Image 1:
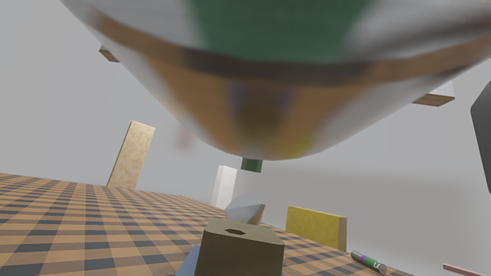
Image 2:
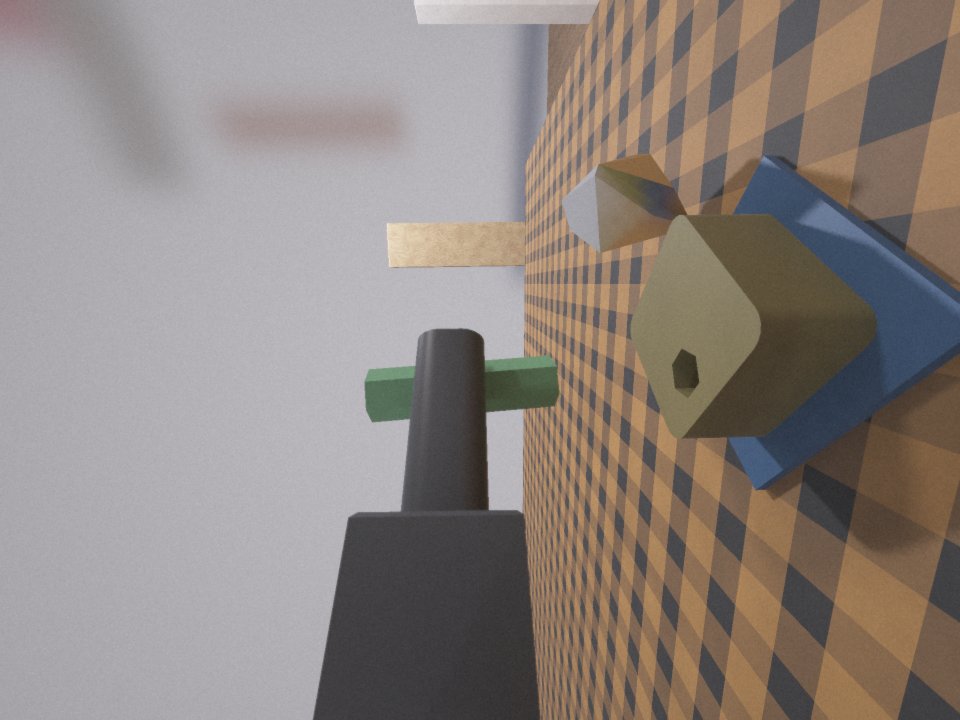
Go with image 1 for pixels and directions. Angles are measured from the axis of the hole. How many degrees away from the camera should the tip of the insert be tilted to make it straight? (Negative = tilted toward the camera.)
-5°
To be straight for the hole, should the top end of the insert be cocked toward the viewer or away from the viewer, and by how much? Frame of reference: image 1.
Away from the viewer, 5°
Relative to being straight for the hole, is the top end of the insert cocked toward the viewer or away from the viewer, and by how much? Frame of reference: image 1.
Toward the viewer, 5°
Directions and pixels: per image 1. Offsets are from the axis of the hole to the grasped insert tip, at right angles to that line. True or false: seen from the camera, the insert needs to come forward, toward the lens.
False
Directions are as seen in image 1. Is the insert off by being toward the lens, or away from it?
Toward the lens, 4.3 mm.
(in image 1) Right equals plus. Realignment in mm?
-3.6 mm
